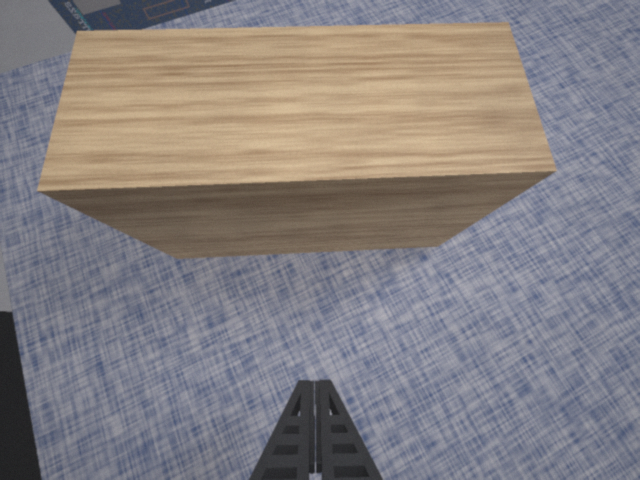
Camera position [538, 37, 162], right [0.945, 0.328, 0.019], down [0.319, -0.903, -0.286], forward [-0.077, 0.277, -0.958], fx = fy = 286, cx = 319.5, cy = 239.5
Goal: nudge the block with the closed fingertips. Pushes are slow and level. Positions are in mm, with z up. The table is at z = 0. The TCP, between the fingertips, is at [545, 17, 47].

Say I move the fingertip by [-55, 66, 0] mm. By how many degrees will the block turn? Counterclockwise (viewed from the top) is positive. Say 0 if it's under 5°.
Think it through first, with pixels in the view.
The push goes from [314, 384] to [248, 184].
In the view, it goes mostly up.
The center of mass is at [305, 167].
The push's line passes left of the center of mass.
Pushing up, left of the center of mass, turns it clockwise.
Answer: -15
